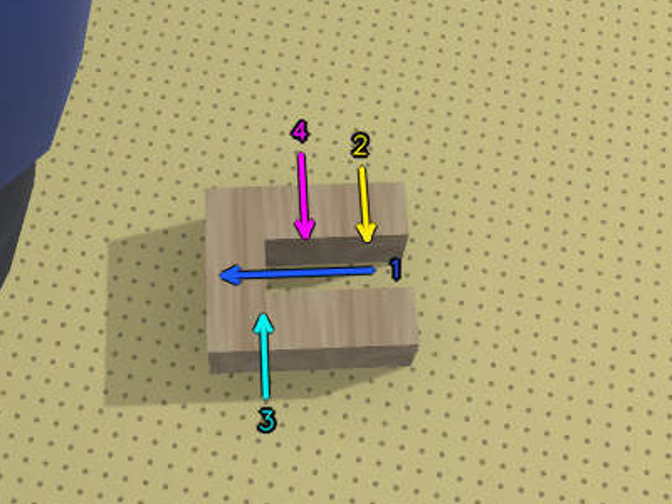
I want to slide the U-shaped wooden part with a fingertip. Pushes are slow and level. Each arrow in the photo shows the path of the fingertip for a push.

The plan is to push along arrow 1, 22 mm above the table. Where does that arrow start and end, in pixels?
From (372, 270) to (223, 275)

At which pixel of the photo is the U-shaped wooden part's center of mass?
(299, 277)

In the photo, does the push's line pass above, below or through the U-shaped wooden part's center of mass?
Through it

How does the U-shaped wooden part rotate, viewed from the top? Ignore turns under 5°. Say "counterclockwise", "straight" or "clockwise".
straight
